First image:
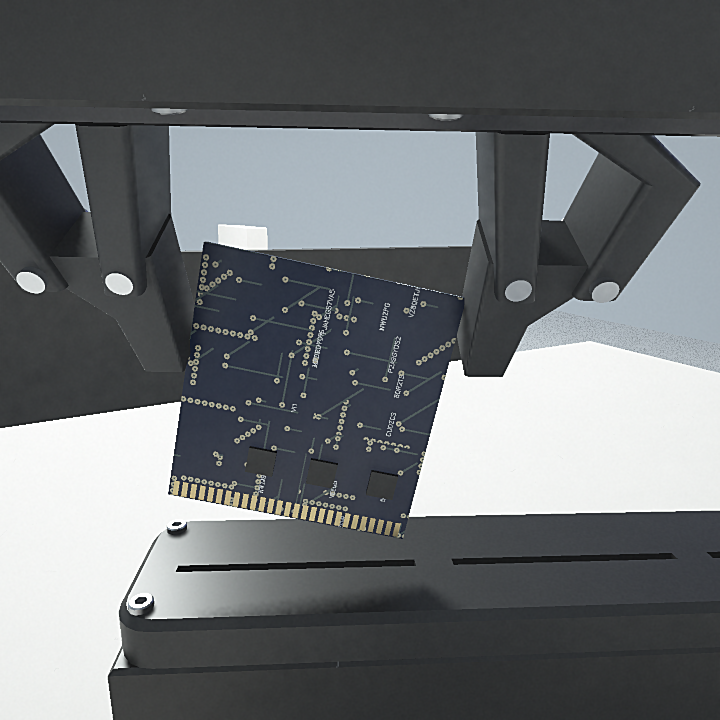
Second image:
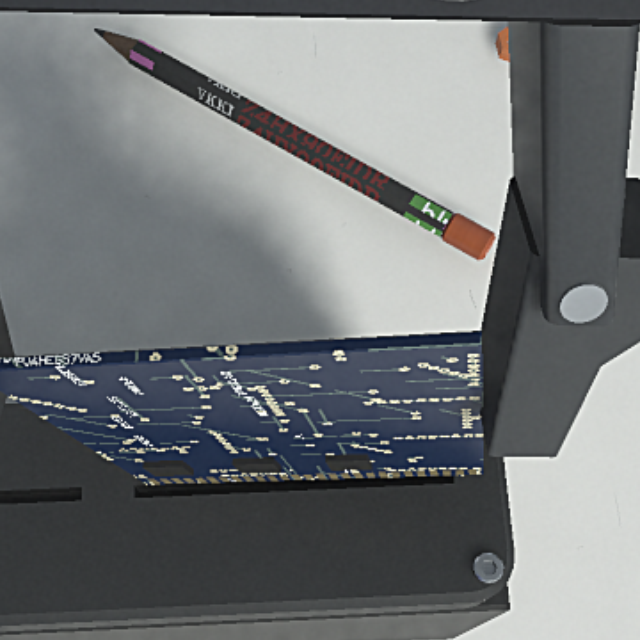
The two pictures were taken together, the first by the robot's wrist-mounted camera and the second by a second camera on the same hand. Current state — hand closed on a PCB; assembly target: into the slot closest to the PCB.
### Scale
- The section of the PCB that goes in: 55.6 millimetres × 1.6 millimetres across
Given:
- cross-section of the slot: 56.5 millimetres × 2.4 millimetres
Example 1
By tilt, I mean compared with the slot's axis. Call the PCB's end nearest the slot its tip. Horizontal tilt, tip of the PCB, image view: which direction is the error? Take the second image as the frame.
Right

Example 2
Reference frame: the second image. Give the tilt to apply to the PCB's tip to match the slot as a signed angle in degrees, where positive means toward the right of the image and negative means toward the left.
-11°

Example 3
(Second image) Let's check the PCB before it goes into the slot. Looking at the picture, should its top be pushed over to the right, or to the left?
Right

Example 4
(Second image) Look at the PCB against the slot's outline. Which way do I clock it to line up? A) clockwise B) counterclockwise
B

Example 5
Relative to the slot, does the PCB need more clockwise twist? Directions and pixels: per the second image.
No.

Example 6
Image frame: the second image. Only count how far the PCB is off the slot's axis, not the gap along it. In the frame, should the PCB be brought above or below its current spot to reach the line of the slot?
Above

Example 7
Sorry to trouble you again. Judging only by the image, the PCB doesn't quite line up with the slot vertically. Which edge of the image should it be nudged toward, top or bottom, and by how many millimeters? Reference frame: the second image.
Top, 2 mm

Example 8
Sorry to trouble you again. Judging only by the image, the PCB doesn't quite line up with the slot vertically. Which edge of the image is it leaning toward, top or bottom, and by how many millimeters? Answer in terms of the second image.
Bottom, 2 mm

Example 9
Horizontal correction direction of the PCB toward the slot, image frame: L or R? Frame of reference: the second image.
L
